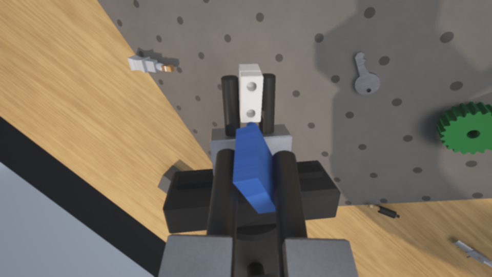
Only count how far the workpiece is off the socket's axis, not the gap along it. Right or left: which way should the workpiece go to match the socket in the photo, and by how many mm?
Right, 1.7 mm

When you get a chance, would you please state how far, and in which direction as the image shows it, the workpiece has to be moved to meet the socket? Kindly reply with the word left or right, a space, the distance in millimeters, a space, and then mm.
right 1.7 mm

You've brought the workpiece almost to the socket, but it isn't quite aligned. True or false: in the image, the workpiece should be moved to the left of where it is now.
False

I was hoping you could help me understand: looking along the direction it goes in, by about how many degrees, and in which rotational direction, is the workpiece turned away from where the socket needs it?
23° counterclockwise

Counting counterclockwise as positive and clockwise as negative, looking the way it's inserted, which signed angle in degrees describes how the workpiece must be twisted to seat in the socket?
-23°

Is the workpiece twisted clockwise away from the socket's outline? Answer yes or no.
No

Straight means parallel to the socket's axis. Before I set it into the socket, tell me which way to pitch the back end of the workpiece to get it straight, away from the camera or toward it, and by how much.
Toward the camera by 11°

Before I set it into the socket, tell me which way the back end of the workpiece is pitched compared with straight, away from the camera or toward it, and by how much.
Away from the camera by 11°

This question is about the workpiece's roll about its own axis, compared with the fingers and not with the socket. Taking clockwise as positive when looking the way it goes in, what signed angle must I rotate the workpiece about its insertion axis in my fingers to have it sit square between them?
23°

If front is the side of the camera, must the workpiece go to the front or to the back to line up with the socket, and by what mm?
To the front, 6.5 mm.

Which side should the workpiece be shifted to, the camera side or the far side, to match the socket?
The camera side, 6.5 mm.

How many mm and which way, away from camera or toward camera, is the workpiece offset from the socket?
6.5 mm away from the camera.

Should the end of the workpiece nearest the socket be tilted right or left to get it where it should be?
left

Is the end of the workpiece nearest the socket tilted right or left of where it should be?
right
